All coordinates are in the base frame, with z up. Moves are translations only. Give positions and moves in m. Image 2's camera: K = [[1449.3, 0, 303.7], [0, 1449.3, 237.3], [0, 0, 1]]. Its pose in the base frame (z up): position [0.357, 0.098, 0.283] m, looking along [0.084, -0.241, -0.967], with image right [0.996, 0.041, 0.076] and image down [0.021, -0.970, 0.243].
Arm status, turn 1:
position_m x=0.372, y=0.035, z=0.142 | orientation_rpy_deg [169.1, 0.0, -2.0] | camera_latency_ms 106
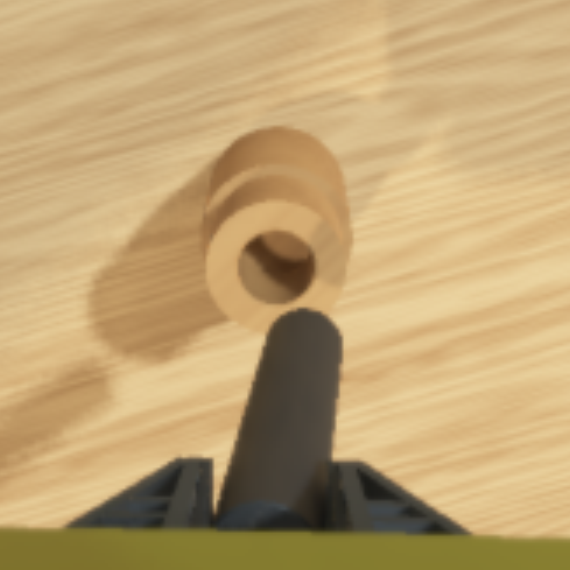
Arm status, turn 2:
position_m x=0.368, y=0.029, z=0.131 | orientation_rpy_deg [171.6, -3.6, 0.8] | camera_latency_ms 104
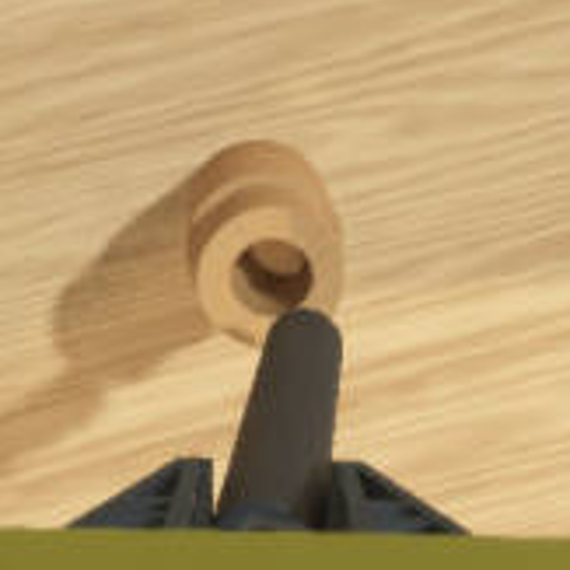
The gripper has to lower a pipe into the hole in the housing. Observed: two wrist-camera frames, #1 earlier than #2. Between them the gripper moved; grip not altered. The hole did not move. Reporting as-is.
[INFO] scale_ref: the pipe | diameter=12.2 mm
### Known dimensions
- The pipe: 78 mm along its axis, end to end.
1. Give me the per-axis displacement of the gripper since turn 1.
x=-0.004, y=-0.006, z=-0.011
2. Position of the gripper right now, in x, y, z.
x=0.368, y=0.029, z=0.131
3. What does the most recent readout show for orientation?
[171.6, -3.6, 0.8]
